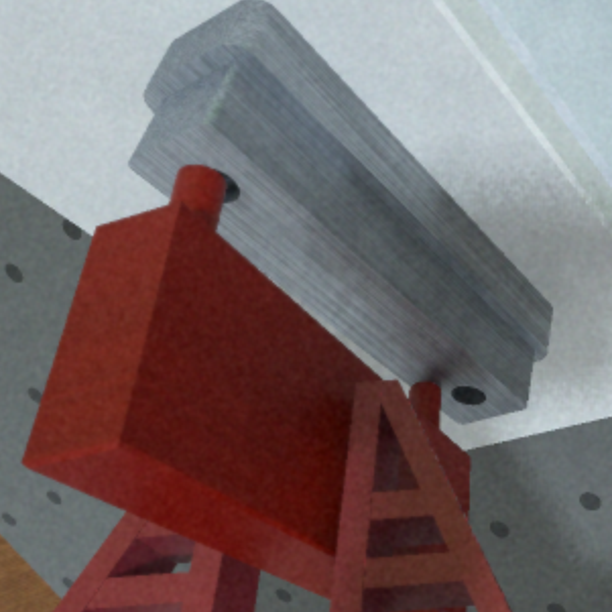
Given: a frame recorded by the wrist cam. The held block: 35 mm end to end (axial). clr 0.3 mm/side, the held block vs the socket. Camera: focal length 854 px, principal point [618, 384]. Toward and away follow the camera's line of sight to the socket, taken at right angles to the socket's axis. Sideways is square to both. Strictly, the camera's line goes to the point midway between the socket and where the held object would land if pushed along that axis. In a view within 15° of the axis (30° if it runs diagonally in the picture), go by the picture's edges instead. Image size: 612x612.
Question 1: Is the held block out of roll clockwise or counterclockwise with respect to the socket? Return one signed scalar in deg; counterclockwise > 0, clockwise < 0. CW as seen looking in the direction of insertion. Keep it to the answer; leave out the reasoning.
-11
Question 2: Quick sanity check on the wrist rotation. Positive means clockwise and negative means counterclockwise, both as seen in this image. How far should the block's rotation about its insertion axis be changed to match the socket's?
-11°
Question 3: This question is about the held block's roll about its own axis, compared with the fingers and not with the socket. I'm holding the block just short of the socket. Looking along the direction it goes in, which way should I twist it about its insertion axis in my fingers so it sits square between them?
Clockwise
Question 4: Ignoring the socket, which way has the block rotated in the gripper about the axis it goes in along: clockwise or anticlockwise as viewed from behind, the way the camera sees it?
anticlockwise
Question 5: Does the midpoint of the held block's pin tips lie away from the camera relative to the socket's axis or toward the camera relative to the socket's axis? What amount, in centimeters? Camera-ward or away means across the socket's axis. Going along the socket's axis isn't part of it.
0.31 cm toward
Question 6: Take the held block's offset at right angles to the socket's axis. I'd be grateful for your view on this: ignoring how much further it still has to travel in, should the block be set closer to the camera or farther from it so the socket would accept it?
farther
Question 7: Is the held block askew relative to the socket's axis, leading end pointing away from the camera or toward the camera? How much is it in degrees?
0°
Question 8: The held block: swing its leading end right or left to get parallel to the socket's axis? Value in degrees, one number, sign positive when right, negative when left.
+8
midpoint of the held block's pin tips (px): [334, 300]
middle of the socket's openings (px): [360, 306]
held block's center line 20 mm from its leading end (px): [316, 440]
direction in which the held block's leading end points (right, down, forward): [-0.06, -0.86, 0.50]
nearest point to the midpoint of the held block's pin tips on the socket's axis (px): [356, 321]
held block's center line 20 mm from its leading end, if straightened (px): [292, 436]
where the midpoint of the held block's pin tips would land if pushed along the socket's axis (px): [339, 285]
